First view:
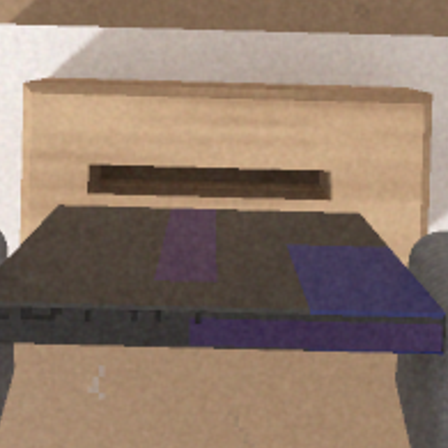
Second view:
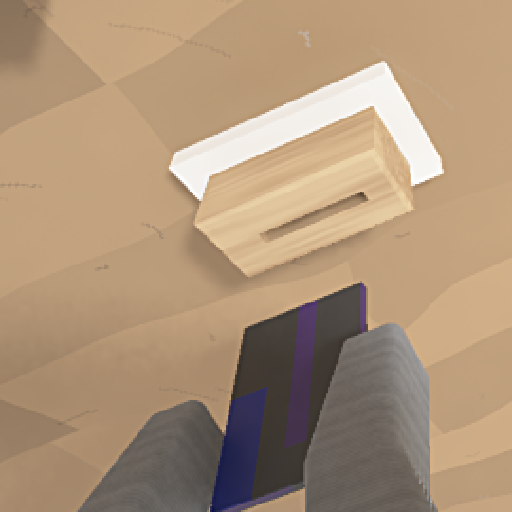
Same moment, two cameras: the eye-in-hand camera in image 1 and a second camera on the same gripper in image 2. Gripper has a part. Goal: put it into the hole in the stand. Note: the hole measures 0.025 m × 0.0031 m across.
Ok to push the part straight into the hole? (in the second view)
Yes. It's lined up and straight, so guide it straight in.
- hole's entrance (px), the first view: [210, 182]
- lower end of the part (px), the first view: [208, 221]
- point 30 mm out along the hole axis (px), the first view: [208, 235]
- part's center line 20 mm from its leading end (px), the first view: [207, 276]
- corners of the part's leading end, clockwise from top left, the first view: [58, 204], [359, 212], [358, 238], [58, 230]
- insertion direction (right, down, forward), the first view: [0.00, -0.02, 1.00]
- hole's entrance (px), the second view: [313, 217]
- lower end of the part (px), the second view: [305, 307]
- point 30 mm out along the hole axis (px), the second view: [302, 335]
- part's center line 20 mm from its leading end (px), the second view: [295, 410]
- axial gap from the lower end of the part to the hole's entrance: 23.9 mm
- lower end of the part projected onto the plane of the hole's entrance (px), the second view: [313, 217]
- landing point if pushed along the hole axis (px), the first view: [209, 182]
